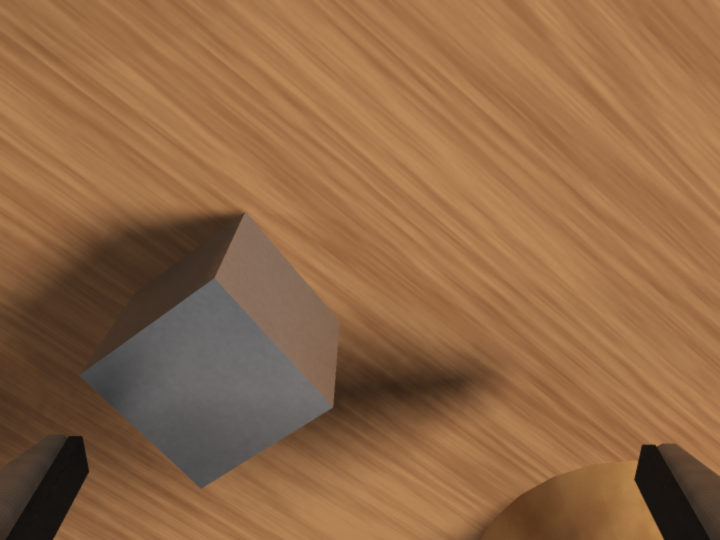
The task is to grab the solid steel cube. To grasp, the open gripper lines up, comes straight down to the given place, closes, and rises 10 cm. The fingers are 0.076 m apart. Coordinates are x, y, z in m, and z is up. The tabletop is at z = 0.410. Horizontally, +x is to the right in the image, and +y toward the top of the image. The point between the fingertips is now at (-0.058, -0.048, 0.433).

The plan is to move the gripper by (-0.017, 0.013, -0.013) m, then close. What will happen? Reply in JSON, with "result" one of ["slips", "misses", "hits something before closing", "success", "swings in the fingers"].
{"result": "success"}

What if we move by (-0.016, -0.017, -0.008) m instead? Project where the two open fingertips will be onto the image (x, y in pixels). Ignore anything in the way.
(22, 507) and (501, 514)

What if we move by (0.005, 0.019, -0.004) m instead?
(111, 322) and (688, 330)

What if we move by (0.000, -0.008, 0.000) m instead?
(96, 497) and (627, 505)
